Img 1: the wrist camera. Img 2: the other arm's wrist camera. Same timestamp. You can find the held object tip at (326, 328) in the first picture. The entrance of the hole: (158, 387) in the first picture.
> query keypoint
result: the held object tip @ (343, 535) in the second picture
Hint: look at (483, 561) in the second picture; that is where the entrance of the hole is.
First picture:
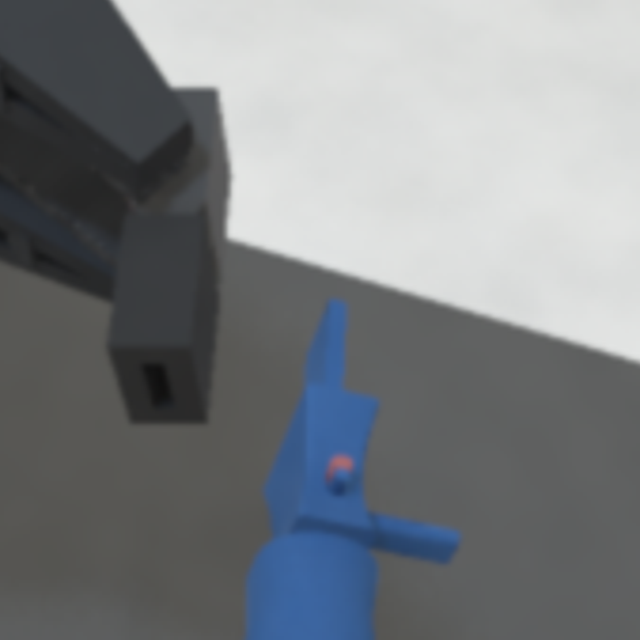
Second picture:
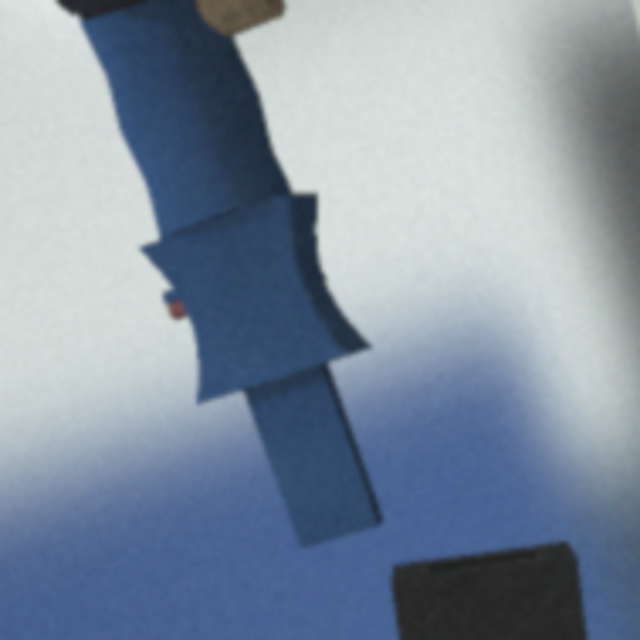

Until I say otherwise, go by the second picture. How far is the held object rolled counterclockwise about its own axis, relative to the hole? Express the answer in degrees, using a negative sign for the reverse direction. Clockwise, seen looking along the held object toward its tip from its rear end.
-19
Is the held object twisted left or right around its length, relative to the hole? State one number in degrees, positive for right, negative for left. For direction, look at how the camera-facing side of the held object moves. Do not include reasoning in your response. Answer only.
-19
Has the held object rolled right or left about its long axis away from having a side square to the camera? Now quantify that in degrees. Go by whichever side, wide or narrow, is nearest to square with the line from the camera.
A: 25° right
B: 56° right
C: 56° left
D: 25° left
D
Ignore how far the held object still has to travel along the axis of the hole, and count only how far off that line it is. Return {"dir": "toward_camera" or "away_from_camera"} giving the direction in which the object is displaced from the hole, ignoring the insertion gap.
{"dir": "away_from_camera"}
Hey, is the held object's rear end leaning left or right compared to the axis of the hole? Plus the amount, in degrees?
Left, 11°
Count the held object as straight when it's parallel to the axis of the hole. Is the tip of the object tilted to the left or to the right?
The tip is tilted to the right.
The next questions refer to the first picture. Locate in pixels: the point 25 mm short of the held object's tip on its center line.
(309, 616)
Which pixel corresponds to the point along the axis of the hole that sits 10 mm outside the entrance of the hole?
(145, 501)
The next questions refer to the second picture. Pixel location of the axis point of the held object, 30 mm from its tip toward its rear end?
(186, 102)
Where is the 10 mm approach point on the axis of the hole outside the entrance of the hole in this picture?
(460, 395)
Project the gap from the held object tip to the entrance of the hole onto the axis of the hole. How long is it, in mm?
0.7 mm
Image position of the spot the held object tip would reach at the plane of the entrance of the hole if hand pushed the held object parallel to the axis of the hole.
(344, 546)
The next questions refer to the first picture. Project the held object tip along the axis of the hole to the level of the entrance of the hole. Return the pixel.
(326, 320)
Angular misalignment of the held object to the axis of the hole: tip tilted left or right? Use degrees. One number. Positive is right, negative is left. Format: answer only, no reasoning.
1
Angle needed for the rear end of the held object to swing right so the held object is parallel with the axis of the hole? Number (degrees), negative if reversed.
1
